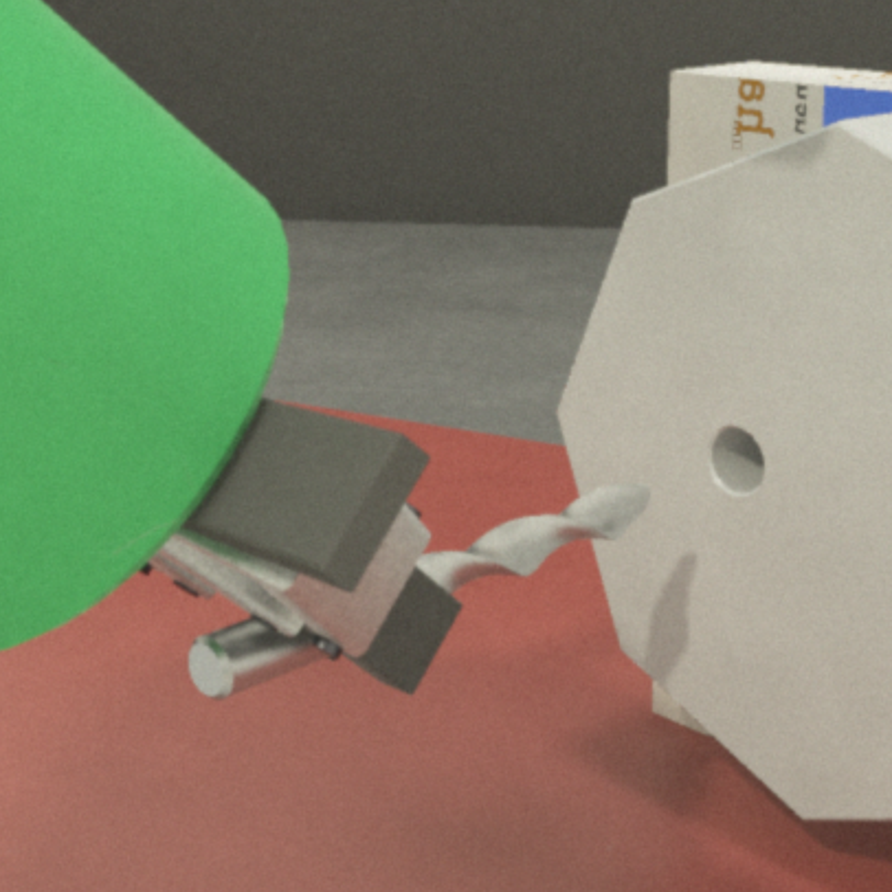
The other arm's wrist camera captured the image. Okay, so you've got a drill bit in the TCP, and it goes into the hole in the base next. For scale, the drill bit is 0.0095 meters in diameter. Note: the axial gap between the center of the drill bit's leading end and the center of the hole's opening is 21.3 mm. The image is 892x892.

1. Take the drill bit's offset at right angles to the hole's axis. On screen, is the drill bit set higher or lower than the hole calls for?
lower
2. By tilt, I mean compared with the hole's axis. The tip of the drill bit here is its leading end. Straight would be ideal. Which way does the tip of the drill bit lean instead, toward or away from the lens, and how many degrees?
Away from the lens, 4.2°
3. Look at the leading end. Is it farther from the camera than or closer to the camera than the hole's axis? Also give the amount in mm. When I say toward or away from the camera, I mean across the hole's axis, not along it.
6.3 mm farther
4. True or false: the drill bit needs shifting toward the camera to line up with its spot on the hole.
True
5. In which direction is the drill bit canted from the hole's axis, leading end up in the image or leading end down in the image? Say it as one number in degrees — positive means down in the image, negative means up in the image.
-2.3
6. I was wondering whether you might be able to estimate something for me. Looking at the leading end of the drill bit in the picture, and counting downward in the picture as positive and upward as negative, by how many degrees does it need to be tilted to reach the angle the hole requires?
+2.3°
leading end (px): (635, 503)
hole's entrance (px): (735, 461)
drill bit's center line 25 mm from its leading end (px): (544, 538)
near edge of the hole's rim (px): (760, 453)
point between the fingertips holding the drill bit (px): (381, 627)
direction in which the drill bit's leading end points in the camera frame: [0.72, -0.17, 0.67]
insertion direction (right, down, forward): [0.77, -0.16, 0.61]
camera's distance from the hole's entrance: 34.6 cm
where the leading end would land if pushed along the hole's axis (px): (713, 478)
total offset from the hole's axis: 6.6 mm
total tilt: 4.8 degrees
